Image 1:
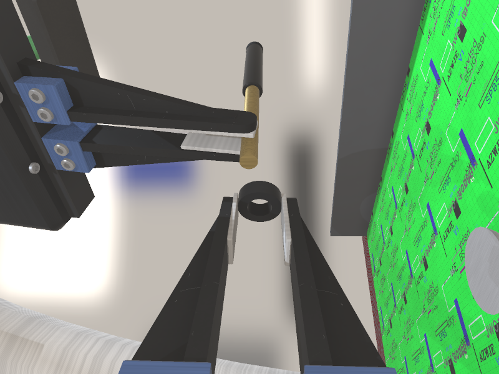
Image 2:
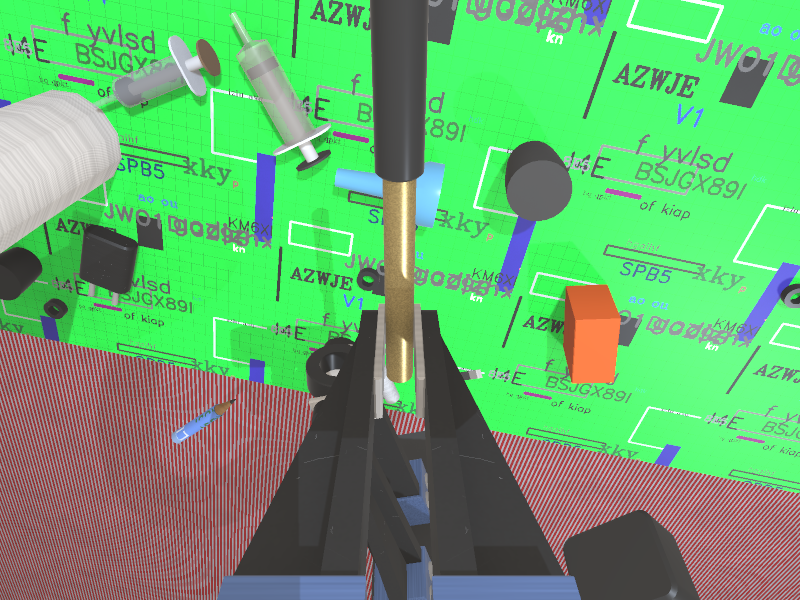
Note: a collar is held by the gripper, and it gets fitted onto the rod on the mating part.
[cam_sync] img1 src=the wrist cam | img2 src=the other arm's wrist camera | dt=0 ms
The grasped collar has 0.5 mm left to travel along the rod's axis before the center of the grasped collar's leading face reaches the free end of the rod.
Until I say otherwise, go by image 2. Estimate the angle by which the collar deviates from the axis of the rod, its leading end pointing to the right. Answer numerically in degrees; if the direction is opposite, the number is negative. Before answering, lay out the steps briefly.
Leading end at [337, 363]
10 mm back along its center line: [338, 390]
If it were straight, that would be at [340, 390]
The difference has a component of 1.7 px to the left
At about 3.66 px/mm, that's 1.7 / 3.66 = 0.5 mm
Its rear end leans asin(0.5 / 10) = 3° that way, so its leading end points to the right
Answer: 3

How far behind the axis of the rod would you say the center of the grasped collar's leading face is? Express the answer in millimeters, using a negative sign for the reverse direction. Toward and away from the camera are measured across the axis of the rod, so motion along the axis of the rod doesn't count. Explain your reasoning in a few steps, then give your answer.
Image 2: leading end at [337, 363], rod at [399, 373]
Image 1: leading end at [259, 195], rod at [248, 161]
Let g be the gap along the axis, d the offset away from image 2's camera, and s the offset to the right in image 2
s ≈ -15.9 mm
In image 2 it looks -2.6 mm out along the axis: 0.72 g - 0.69 d - 0.05 s = -2.6
In image 1 it looks 5.1 mm across the axis (right is positive): 1.0 d + 0.02 s = 5.1
Solving: g = 0.5 mm, d = 5.4 mm
Answer: 5.4

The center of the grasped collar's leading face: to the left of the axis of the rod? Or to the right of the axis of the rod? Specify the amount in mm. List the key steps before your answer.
Leading end at [337, 363], rod at [399, 373]
Gap along the axis ≈ 0.5 mm
Pushed straight on, it lands at [337, 362]
Its miss has a component of 61.3 px to the left
Scale that way ≈ 3.85 px/mm
Offset = 61.3 / 3.85 = 15.9 mm
Answer: 15.9 mm left
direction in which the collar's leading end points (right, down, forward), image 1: [0.04, -0.70, 0.71]
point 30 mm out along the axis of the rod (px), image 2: [399, 448]
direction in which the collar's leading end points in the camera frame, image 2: [0.04, -0.81, -0.59]
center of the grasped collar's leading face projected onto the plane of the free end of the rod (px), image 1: [259, 194]

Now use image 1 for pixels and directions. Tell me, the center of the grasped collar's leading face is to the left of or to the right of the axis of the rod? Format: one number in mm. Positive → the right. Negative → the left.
4.7

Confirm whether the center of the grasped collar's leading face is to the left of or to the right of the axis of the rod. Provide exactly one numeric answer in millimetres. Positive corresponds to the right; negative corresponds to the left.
4.7

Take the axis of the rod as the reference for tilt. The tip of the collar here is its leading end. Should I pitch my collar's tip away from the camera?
Yes.

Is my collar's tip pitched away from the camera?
No.
